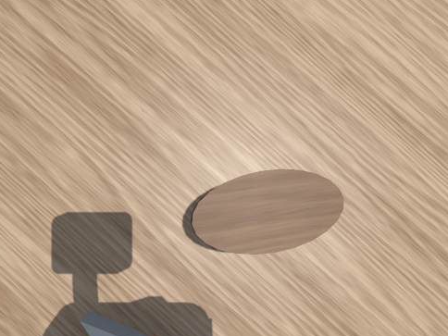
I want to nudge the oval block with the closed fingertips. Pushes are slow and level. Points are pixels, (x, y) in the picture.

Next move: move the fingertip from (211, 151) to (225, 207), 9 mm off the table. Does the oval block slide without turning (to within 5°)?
No
